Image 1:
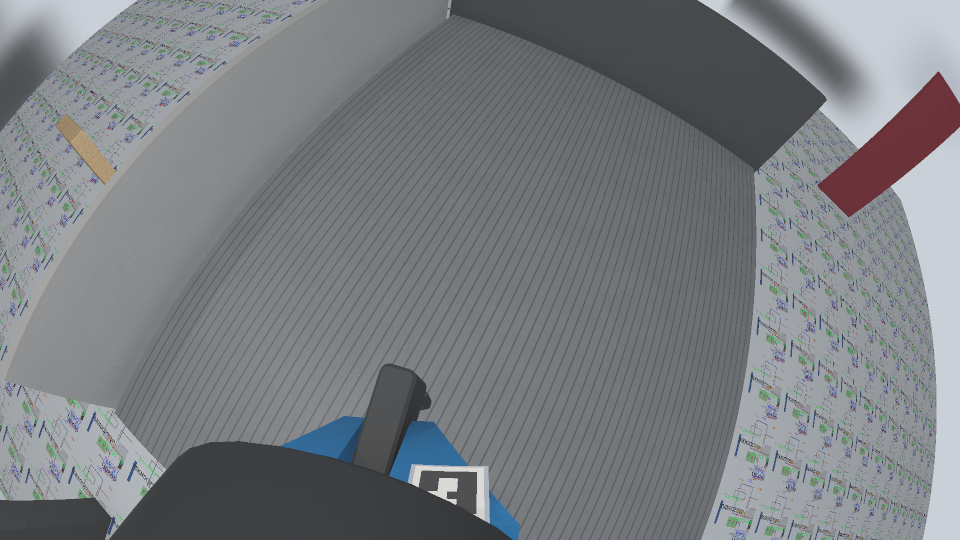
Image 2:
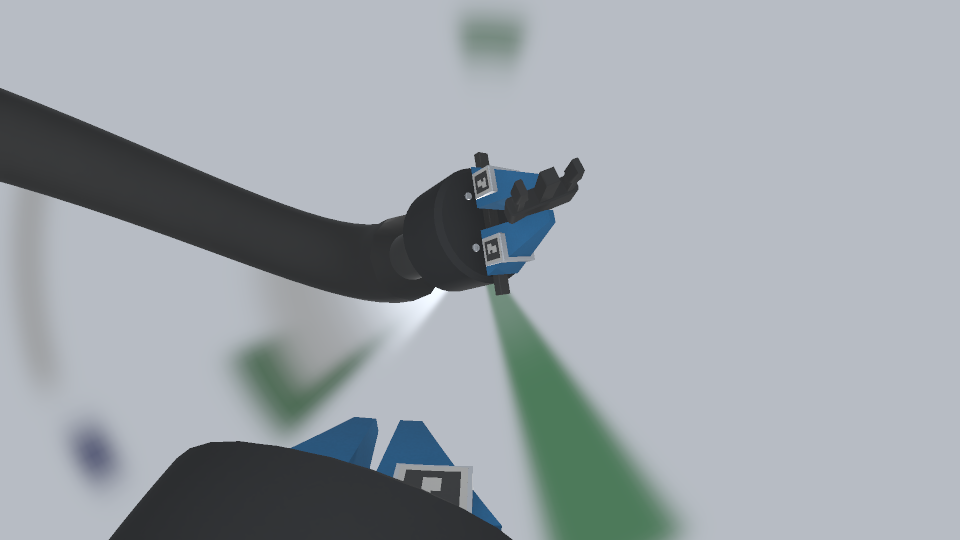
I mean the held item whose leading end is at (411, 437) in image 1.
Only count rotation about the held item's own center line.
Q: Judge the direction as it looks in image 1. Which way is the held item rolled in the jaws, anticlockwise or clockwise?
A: Clockwise

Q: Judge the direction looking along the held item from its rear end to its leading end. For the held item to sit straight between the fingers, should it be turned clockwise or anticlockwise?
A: Anticlockwise
